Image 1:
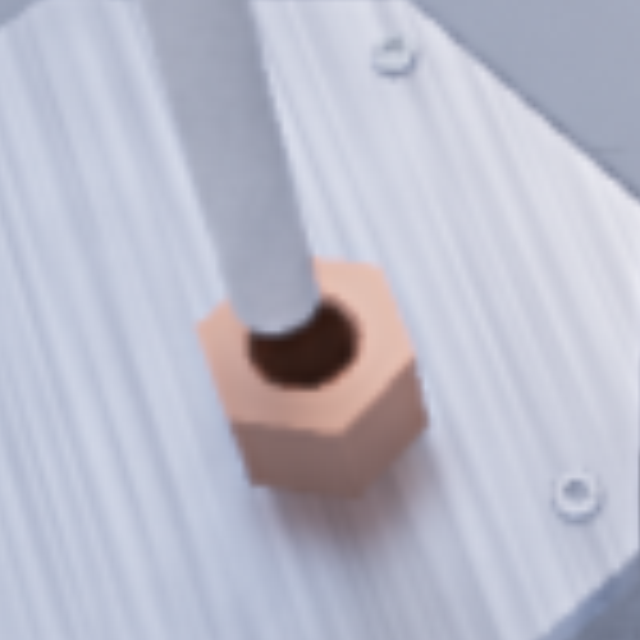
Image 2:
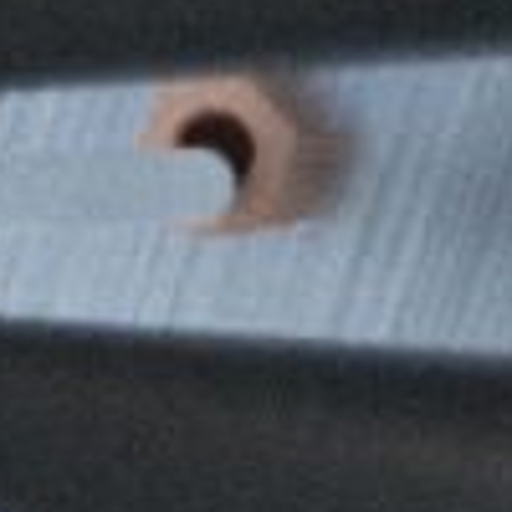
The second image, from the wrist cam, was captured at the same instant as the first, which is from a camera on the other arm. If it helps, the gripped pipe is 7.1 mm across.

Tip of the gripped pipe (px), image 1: [274, 293]
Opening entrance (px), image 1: [304, 340]
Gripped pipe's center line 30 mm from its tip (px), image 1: [209, 53]
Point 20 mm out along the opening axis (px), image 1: [263, 201]
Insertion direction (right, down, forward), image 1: [0.00, 0.49, 0.87]
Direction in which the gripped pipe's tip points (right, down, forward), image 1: [-0.01, 0.52, 0.86]
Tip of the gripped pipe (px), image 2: [199, 185]
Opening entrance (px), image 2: [210, 152]
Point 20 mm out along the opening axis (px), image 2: [129, 148]
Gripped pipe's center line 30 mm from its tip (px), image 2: [59, 190]
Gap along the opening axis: 3.0 mm
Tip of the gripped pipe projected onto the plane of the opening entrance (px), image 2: [210, 185]
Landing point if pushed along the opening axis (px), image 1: [280, 313]

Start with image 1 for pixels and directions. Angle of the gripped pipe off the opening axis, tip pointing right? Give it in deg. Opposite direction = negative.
-1

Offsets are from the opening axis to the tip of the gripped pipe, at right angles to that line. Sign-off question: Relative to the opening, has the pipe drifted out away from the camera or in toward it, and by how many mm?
Out away from the camera, 3.1 mm

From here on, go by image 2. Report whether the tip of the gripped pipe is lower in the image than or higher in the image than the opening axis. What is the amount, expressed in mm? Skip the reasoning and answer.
Lower, 3.3 mm

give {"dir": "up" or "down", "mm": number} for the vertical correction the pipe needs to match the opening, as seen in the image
{"dir": "up", "mm": 3.3}
